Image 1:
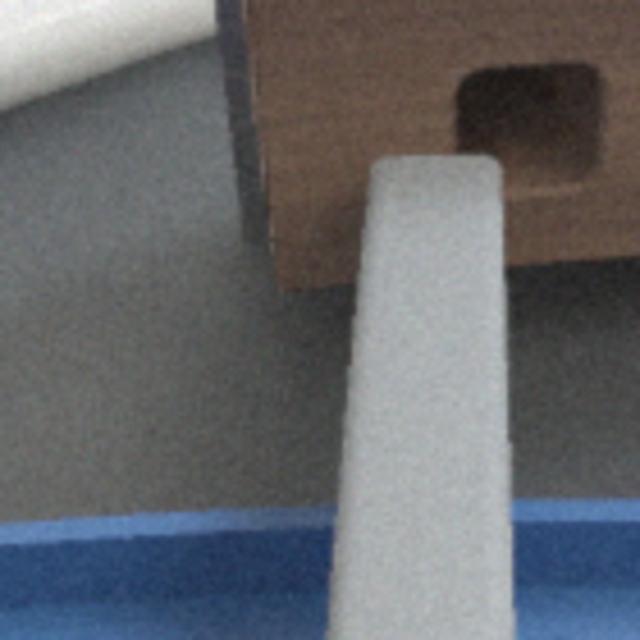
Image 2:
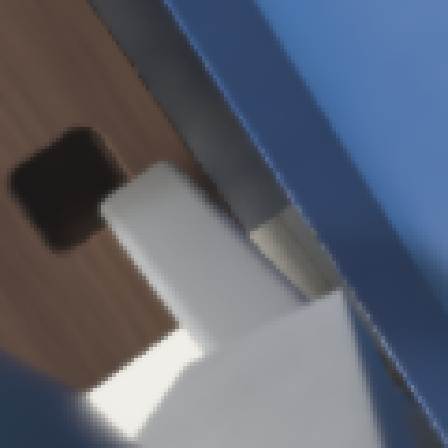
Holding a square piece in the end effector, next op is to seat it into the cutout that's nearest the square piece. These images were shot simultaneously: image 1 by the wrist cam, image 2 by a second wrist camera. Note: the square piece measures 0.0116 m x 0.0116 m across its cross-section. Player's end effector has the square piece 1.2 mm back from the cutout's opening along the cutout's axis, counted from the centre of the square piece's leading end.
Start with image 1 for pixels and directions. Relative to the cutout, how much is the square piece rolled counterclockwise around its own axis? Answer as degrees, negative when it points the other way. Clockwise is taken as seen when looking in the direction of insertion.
0
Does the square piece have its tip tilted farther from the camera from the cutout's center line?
yes
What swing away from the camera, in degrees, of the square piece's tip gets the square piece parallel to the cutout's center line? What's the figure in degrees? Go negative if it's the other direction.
-3
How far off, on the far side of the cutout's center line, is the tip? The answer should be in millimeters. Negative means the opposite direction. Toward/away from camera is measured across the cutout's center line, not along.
+3.8
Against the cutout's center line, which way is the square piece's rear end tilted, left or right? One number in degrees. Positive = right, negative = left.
-10
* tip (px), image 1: [436, 209]
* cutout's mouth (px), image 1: [528, 132]
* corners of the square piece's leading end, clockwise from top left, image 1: [369, 157], [501, 155], [499, 259], [375, 261]
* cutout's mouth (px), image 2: [74, 189]
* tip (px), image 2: [156, 214]
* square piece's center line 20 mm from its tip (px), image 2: [196, 261]
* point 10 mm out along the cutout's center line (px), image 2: [82, 199]
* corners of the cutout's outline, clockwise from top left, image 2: [2, 177], [88, 118], [145, 200], [60, 259]
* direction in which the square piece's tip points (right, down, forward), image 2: [-0.38, -0.20, 0.90]
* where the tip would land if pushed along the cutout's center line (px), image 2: [154, 212]
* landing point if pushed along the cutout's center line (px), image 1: [434, 202]
